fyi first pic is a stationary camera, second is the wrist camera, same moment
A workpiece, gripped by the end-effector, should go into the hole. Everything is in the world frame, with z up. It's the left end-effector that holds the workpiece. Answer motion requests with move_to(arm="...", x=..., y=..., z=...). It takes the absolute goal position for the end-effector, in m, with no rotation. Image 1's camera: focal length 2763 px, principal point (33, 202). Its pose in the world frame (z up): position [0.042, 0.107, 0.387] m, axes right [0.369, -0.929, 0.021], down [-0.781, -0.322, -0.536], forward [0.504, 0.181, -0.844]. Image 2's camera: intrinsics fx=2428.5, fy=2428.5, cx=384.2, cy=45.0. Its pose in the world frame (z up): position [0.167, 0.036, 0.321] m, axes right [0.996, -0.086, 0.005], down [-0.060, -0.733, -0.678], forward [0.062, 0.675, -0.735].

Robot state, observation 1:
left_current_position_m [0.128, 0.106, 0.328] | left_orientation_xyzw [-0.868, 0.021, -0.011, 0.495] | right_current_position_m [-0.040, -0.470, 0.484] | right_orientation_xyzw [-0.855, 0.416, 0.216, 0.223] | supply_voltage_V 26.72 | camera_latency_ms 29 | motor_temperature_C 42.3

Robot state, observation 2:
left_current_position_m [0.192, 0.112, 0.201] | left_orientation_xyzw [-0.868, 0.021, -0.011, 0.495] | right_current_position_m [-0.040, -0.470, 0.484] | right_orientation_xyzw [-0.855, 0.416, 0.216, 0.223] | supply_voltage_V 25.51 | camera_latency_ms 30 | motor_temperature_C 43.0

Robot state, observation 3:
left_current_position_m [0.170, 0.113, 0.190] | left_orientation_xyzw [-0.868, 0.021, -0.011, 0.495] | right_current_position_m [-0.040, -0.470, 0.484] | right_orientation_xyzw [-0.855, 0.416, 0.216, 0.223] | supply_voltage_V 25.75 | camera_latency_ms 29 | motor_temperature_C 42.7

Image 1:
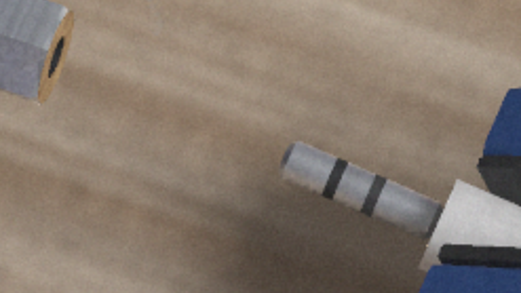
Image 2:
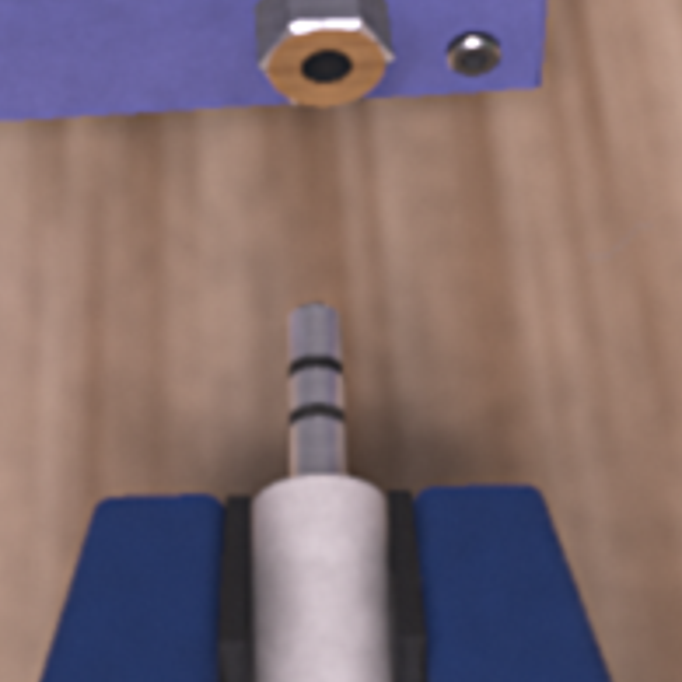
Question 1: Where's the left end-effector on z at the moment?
0.190 m
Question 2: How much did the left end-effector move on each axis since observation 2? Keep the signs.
[-0.022, 0.001, -0.011]
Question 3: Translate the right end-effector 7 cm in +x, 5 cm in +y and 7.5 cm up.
move_to(arm="right", x=0.030, y=-0.420, z=0.559)
